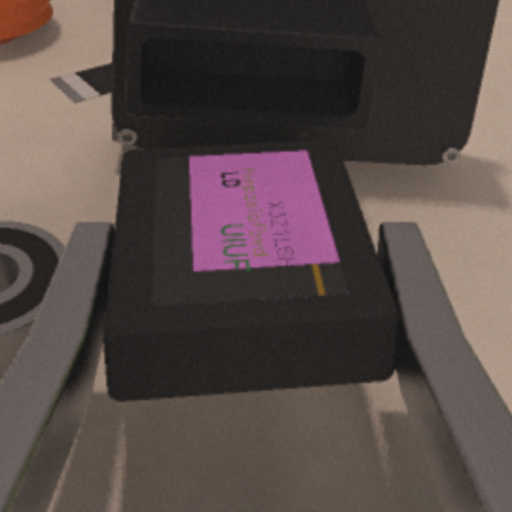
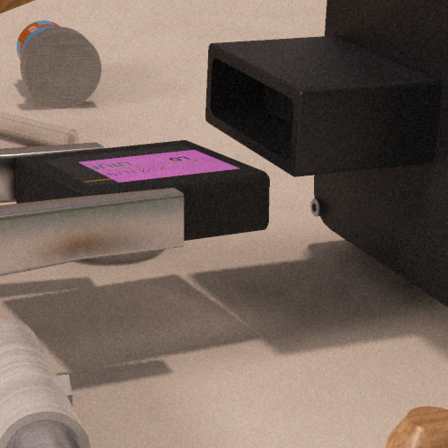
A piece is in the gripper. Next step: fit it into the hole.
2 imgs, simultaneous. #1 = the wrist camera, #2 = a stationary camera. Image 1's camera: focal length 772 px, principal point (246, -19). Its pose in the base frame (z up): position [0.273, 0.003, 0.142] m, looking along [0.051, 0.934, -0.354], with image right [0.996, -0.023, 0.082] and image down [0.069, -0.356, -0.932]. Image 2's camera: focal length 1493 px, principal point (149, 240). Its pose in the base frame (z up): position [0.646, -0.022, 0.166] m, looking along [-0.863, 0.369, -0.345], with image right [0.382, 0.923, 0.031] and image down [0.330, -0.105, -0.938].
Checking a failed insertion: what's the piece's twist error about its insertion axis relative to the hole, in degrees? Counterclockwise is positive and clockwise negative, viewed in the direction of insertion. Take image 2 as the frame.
5°
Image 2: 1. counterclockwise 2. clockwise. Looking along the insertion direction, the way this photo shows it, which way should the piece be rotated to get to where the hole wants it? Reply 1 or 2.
2
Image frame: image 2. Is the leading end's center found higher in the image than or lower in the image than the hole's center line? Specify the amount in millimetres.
20.6 mm lower
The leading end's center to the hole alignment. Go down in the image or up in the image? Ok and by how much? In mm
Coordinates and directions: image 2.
20.6 mm up
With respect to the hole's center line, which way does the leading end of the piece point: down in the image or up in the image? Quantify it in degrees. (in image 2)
1° up
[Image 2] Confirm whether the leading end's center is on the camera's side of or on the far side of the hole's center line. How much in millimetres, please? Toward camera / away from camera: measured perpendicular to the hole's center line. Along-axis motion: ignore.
10.0 mm to the far side
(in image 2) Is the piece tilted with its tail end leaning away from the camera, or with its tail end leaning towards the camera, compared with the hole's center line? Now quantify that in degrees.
4° towards
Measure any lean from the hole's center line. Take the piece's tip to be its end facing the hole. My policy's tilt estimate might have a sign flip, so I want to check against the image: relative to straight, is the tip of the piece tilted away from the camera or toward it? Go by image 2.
The tip is tilted away from the camera.
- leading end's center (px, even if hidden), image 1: (231, 172)
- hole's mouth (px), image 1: (251, 78)
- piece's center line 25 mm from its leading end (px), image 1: (240, 243)
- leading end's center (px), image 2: (225, 182)
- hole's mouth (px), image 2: (249, 107)
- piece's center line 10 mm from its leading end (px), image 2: (194, 186)
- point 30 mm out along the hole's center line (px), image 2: (150, 115)
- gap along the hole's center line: 4.7 mm
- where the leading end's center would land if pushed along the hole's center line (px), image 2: (240, 181)
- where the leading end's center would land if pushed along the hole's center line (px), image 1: (231, 160)
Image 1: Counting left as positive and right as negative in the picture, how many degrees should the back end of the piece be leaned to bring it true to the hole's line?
4°
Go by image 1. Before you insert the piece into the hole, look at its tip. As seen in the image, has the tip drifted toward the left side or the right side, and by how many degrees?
The left side, 4 degrees
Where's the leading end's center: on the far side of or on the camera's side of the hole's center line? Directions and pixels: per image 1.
far side
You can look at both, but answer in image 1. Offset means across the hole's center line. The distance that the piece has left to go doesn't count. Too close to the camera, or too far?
Too far.
